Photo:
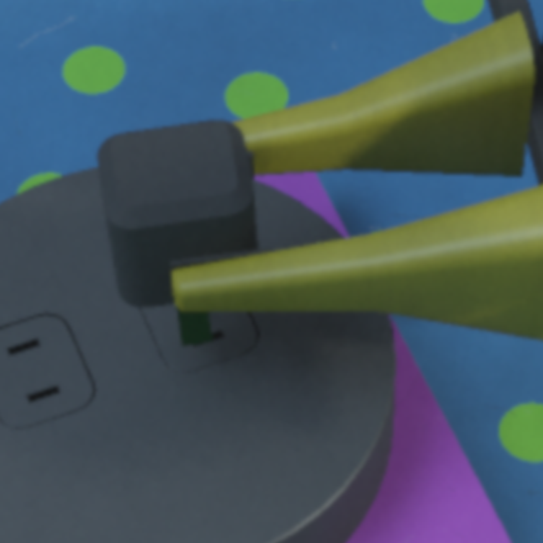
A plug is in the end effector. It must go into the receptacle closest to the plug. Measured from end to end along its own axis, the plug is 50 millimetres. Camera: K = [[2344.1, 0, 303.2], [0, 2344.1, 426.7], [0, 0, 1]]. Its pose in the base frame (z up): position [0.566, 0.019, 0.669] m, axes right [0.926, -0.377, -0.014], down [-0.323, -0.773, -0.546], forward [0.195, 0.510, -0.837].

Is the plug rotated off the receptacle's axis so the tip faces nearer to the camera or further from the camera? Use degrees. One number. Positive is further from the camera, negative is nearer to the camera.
1.4
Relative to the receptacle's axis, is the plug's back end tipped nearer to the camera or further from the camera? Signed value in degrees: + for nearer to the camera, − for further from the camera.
1.4
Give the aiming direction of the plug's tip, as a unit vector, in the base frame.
[0.02, 0.02, -1.00]
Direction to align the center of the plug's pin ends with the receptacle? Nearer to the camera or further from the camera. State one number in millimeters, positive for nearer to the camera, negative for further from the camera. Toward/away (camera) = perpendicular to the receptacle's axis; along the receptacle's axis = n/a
-6
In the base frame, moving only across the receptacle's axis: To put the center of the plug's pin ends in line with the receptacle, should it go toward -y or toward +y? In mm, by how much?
+y, 6 mm
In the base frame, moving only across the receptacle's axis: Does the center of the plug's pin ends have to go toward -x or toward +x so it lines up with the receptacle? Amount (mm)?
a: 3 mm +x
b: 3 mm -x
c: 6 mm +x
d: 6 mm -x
a
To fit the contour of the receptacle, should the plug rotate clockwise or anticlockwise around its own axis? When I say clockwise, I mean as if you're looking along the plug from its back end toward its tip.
anticlockwise
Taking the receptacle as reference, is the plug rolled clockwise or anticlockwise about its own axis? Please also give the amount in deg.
clockwise, 13.3°
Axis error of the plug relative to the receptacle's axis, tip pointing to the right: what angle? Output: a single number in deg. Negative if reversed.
1.1
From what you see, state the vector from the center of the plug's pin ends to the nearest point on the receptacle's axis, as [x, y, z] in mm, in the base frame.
[2.6, 5.6, 0.0]
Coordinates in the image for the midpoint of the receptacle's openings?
[197, 315]
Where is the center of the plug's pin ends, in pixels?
[192, 316]
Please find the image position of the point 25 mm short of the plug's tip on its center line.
[183, 244]
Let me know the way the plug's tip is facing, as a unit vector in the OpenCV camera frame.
[0.03, 0.52, 0.85]
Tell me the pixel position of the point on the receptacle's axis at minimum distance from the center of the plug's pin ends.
[195, 292]
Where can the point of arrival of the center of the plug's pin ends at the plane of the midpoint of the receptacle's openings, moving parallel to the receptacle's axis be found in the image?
[194, 339]
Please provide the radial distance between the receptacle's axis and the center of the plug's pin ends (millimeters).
6 mm
